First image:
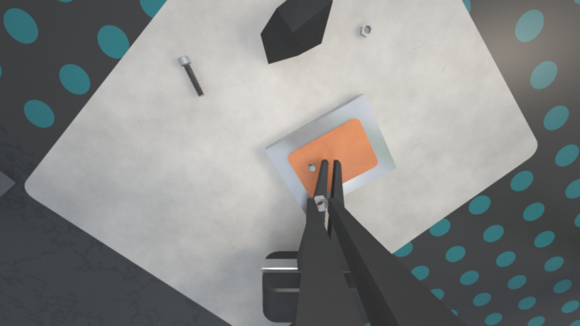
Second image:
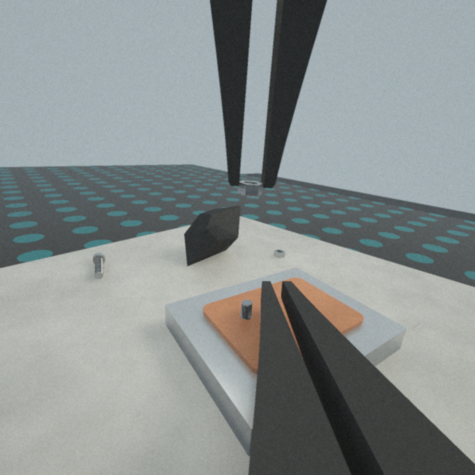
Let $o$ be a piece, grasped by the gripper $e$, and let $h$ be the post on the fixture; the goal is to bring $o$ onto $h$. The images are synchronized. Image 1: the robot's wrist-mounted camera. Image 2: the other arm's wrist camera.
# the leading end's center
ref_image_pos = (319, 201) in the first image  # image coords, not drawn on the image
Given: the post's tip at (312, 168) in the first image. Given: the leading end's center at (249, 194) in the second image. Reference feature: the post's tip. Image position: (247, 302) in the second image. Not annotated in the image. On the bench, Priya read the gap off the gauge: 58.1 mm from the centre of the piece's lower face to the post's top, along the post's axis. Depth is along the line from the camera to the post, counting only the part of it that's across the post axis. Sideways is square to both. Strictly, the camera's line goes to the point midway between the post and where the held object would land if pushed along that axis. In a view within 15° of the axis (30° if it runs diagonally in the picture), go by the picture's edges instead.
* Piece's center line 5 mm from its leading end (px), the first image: (320, 205)
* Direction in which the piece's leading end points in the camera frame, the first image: [-0.08, -0.34, 0.94]
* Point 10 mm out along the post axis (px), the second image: (248, 285)
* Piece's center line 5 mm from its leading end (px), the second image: (250, 182)
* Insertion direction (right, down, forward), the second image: [-0.06, 0.94, 0.34]
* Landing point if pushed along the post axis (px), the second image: (241, 305)
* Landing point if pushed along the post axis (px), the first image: (309, 171)
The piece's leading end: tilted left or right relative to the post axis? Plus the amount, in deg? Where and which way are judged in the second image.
Left, 2 deg
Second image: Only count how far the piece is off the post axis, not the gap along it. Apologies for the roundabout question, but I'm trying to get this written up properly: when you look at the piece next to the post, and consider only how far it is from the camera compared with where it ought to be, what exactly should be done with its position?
Move it farther from the camera
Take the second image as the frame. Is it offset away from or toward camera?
Toward
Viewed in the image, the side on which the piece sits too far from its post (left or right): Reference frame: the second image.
Left
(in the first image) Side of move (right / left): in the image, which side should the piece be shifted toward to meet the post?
Right
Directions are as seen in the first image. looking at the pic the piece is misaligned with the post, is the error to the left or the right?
to the left
